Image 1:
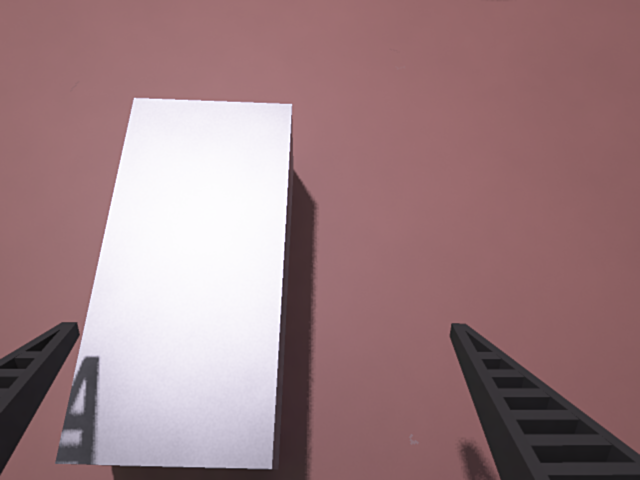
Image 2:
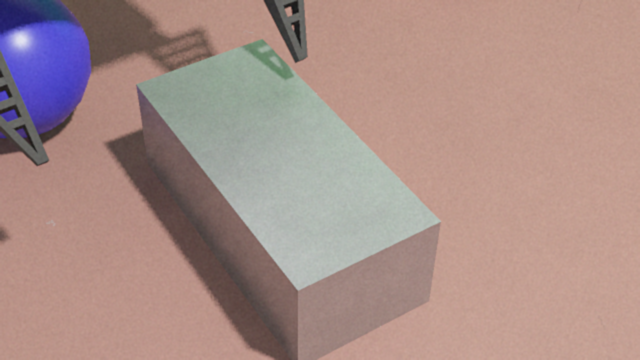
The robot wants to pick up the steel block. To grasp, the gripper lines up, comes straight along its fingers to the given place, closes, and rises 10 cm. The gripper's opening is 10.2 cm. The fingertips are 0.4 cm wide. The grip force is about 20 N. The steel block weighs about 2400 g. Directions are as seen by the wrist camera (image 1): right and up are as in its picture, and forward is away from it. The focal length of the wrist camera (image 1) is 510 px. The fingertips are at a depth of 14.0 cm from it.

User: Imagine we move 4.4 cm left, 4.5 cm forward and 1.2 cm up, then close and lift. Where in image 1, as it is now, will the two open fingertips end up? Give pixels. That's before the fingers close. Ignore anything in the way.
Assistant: (16, 274) and (299, 275)

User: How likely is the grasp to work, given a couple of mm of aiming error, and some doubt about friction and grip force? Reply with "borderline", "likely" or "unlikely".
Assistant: borderline

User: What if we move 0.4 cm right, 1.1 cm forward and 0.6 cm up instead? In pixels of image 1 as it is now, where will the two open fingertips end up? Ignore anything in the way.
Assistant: (110, 300) and (455, 302)

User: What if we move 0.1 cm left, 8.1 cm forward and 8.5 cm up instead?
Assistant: (165, 99) and (401, 103)

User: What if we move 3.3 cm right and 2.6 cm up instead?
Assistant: (200, 233) and (569, 236)

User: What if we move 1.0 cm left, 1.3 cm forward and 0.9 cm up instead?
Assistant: (65, 292) and (407, 294)

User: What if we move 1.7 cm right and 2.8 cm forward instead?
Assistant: (170, 313) and (479, 314)

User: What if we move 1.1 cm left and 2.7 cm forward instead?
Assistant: (85, 314) and (397, 315)
